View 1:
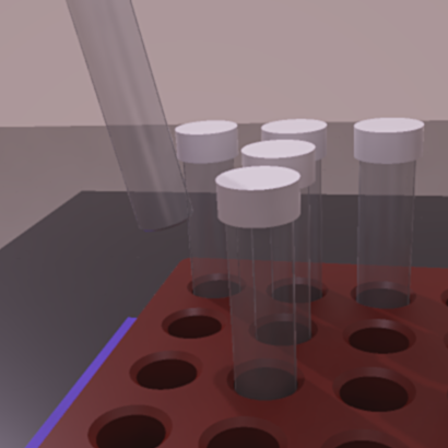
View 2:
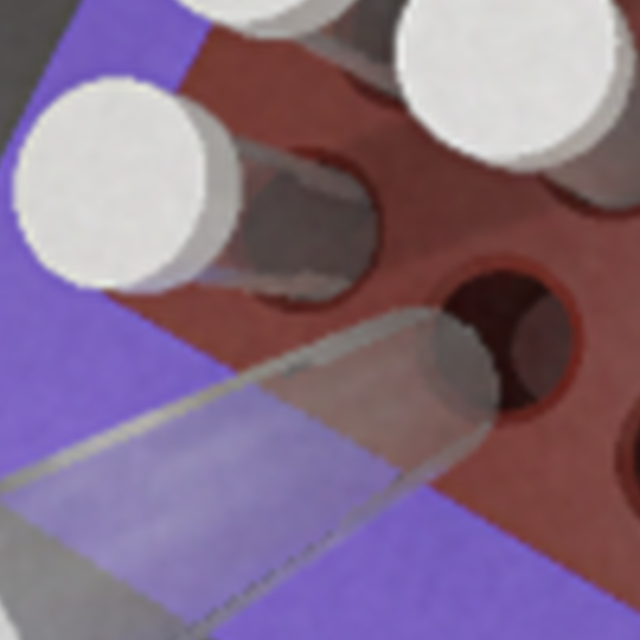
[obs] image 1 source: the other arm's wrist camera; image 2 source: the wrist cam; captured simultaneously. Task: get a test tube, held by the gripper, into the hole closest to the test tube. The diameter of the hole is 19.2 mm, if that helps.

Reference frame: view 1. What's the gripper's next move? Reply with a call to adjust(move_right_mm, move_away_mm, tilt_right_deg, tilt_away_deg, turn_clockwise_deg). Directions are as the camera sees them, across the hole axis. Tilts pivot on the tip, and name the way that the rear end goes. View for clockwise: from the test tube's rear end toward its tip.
adjust(6.3, 1.7, 11, -2, 0)
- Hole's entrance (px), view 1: (194, 322)
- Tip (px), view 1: (166, 221)
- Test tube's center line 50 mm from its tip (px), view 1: (119, 69)
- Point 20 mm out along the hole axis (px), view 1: (189, 270)
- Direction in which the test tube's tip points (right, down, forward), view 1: [0.27, 0.90, 0.34]
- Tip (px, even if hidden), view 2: (422, 387)
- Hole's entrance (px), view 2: (498, 340)
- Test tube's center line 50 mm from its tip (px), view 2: (230, 492)
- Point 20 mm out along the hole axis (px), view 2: (460, 335)
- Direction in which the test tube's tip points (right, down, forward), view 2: [0.29, -0.33, 0.90]
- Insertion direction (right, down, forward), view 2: [0.22, -0.15, 0.96]
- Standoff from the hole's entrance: 38.7 mm
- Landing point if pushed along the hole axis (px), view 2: (502, 389)
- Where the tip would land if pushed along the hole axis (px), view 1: (176, 326)
